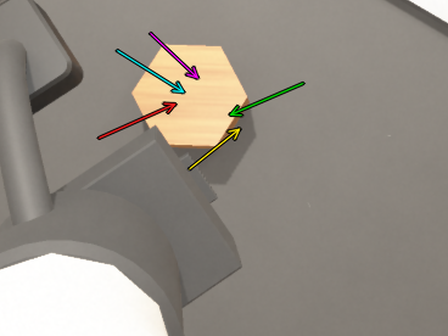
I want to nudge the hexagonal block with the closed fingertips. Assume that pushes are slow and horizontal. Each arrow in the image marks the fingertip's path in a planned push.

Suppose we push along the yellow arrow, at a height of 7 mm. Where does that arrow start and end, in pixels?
From (189, 168) to (239, 129)

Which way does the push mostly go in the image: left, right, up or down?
right

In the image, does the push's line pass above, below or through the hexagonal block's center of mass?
Below it

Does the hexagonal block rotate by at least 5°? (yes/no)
yes
